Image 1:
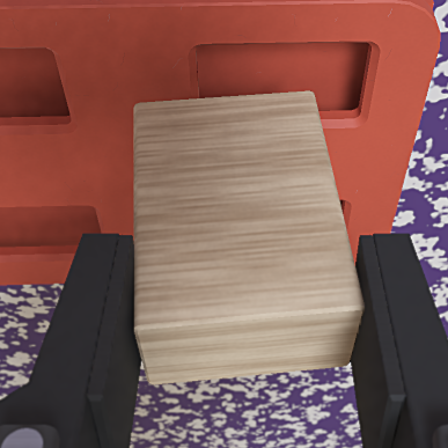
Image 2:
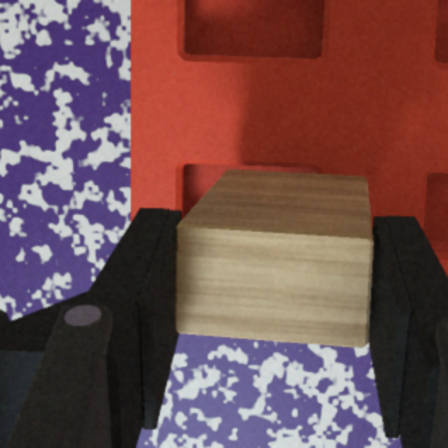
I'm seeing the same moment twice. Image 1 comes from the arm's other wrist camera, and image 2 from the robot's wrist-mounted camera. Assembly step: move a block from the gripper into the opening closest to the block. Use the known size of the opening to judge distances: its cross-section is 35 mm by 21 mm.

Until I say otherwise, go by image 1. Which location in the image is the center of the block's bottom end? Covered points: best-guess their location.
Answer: (225,132)
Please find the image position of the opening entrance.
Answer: (282,88)
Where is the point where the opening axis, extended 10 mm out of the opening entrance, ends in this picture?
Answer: (285,122)
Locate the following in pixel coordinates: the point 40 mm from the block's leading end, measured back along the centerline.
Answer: (246,309)
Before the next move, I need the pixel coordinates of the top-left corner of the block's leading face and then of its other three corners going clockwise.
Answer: (136,103), (311,90), (305,157), (147,169)
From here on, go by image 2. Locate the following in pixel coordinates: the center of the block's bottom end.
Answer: (294,213)
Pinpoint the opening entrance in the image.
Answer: (248,206)
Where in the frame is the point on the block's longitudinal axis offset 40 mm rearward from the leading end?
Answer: (275,271)
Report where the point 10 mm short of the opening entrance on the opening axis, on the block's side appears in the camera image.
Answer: (244,218)
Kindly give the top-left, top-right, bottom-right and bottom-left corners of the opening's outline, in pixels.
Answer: (181,164), (317,169), (314,248), (180,243)
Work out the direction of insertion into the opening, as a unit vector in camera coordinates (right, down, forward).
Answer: [0.04, -0.14, 0.99]
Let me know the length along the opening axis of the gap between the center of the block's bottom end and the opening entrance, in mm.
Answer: 10 mm
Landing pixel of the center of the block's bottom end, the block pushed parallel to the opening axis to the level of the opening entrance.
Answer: (294,201)
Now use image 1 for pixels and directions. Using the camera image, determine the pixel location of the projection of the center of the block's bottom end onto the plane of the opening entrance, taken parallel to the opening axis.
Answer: (225,96)
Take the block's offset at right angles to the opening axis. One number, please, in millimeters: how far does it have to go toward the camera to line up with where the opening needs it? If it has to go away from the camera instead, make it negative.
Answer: +1 mm
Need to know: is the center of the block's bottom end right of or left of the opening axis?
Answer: Left
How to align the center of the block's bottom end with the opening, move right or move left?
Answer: Right
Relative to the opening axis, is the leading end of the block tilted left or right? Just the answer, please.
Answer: Left
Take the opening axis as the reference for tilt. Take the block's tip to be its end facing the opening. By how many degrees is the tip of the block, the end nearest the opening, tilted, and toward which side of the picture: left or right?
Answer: 4° to the left
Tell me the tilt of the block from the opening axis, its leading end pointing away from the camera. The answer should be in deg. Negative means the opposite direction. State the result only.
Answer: -1
